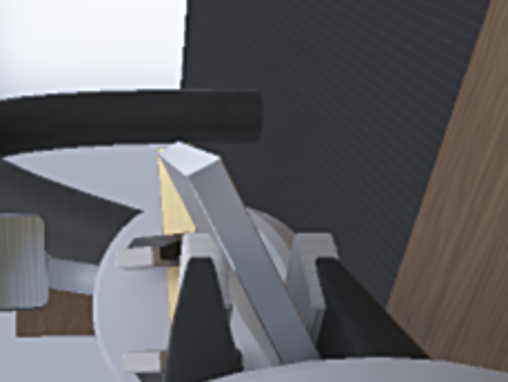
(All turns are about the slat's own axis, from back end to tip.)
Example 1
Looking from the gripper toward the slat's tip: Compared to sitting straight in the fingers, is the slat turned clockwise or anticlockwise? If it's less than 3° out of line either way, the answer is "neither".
Anticlockwise

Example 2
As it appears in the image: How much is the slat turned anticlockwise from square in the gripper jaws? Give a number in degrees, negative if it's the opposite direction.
27.8
